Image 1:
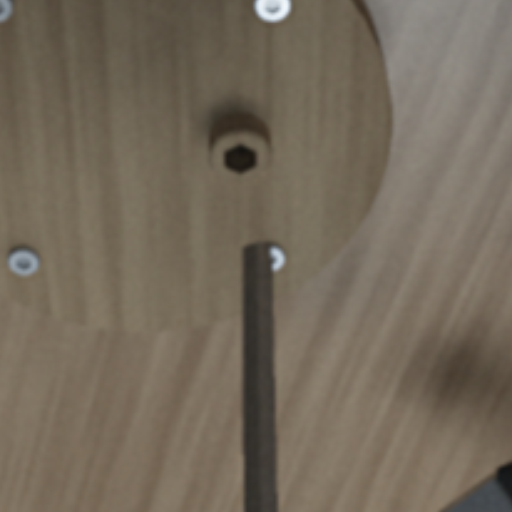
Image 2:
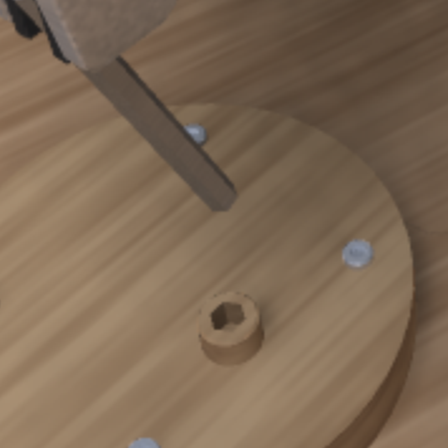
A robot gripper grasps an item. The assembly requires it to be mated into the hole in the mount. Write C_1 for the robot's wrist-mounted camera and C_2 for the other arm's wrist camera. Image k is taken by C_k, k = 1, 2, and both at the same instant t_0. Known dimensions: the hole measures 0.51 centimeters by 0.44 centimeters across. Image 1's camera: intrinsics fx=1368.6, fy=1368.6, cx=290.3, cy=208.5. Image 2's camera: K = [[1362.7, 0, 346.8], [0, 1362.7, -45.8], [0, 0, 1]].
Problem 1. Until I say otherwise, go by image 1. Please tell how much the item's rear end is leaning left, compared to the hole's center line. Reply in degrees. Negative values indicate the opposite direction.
+2

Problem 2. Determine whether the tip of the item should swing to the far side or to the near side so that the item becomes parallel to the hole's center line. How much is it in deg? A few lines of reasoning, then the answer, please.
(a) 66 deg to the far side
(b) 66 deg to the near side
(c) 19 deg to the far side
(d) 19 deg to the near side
Tip at (257, 250)
30 mm back along its center line: (260, 478)
If it were straight, that would be at (266, 422)
The difference has a component of 67.1 px to the far side
At about 6.87 px/mm, that's 67.1 / 6.87 = 9.8 mm
Its rear end leans asin(9.8 / 30) = 19° that way, so its tip points to the near side
Answer: c

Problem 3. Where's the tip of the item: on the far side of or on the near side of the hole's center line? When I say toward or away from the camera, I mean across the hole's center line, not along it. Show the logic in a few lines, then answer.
Image 1: tip at (257, 250), hole at (240, 159)
Image 2: tip at (223, 198), hole at (227, 316)
Let g be the gap along the axis, d the offset away from image 1's camera, and s the offset to the right in image 1
s ≈ 1.6 mm
In image 1 it looks 11.1 mm out along the axis: 0.54 g + 0.84 d - 0.01 s = 11.1
In image 2 it looks 14.1 mm out along the axis: 0.58 g - 0.47 d - 0.67 s = 14.1
Solving: g = 24.2 mm, d = -2.4 mm
Answer: Near side

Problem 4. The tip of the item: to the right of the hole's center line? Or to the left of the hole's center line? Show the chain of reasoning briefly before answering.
Tip at (257, 250), hole at (240, 159)
Gap along the axis ≈ 24.2 mm
Pushed straight in, it lands at (251, 144)
Its miss has a component of 11.8 px right
Scale that way ≈ 7.36 px/mm
Offset = 11.8 / 7.36 = 1.6 mm
Answer: Right
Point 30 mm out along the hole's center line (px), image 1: (245, 295)
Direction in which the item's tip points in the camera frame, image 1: [-0.03, -0.80, 0.59]
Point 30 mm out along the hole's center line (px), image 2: (195, 173)
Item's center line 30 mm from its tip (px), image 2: (119, 83)
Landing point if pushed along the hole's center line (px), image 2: (247, 311)
